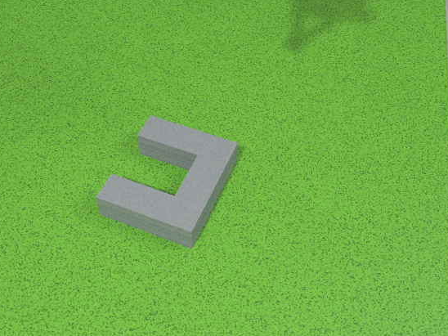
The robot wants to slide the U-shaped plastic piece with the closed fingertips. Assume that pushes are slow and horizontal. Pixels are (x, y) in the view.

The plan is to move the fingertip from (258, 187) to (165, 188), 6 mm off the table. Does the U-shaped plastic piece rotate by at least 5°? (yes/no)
no
